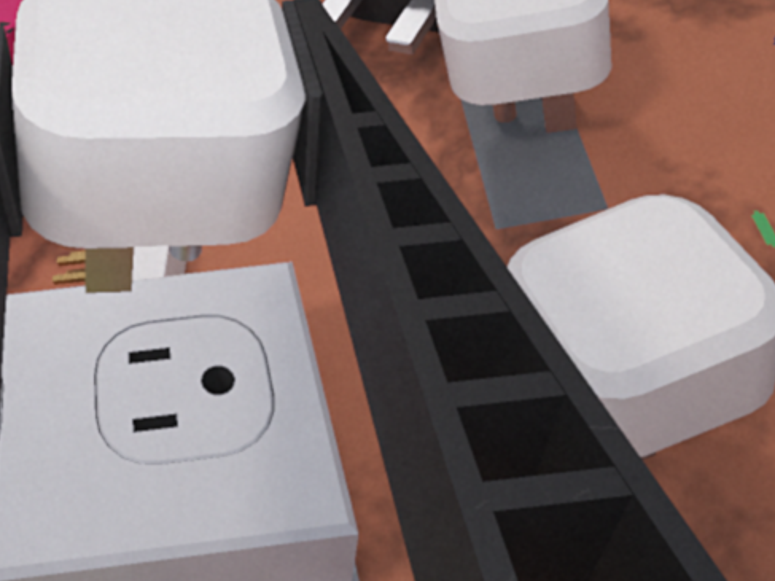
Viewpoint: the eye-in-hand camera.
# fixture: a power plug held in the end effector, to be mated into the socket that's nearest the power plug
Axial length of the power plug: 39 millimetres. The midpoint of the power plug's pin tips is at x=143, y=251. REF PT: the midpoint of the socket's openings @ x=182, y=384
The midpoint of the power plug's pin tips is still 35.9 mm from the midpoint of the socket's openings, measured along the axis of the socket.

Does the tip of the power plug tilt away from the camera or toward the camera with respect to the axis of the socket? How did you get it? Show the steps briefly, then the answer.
If it were straight, the power plug would be seen about 41° from end-on
It's seen about 38° from end-on
Its rear end leans 41 - 38 = 3° toward the camera, so its tip points away from the camera
Final answer: Away

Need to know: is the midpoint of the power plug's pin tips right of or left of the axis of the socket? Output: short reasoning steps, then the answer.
Tip at x=143, y=251, socket at x=182, y=384
Gap along the axis ≈ 35.9 mm
Pushed straight in, it lands at x=161, y=393
Its miss has a component of 22.8 px left
Scale that way ≈ 6.05 px/mm
Offset = 22.8 / 6.05 = 3.8 mm
Final answer: Left

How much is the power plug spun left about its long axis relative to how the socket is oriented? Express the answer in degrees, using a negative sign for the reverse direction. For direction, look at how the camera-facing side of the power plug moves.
+1

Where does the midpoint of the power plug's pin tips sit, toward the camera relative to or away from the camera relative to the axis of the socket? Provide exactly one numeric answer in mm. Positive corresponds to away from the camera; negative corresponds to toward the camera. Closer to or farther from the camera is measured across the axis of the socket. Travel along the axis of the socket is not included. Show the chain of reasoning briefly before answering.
Tip at x=143, y=251, socket at x=182, y=384
Gap along the axis ≈ 35.9 mm
Pushed straight in, it lands at x=161, y=393
Its miss has a component of 6.6 px toward the camera
Scale that way ≈ 5.34 px/mm
Offset = 6.6 / 5.34 = 1.2 mm
Final answer: -1.2

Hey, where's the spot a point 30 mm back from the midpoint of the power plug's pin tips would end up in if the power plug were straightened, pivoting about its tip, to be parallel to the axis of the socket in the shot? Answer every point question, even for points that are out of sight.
x=123, y=88

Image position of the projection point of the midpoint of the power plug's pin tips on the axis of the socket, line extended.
x=169, y=241
